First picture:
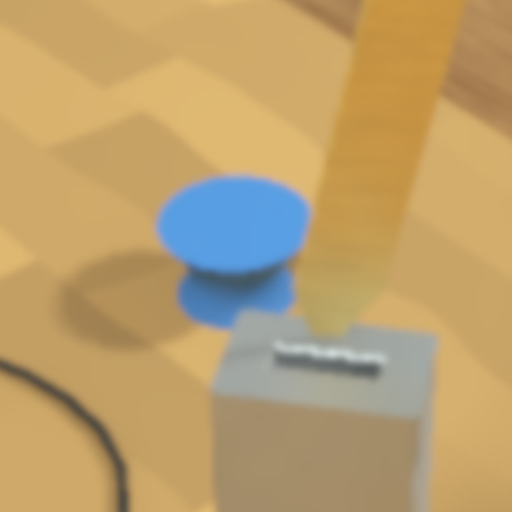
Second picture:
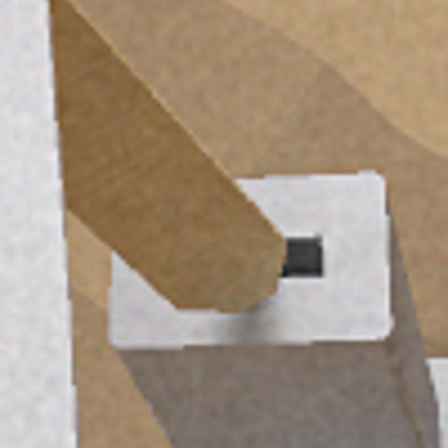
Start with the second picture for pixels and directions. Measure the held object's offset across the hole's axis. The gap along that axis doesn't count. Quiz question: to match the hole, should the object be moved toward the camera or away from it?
Away from it
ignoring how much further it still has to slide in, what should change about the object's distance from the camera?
make it farther
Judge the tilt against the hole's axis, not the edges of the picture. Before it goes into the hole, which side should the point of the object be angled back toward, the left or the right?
It should be angled back toward the left.
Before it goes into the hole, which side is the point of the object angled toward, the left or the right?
It's angled toward the right.
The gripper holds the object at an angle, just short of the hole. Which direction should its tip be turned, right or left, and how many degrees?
Left, 10 degrees
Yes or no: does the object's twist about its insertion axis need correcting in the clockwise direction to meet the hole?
Yes
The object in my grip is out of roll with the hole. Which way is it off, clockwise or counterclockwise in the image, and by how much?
Counterclockwise, by 25°.
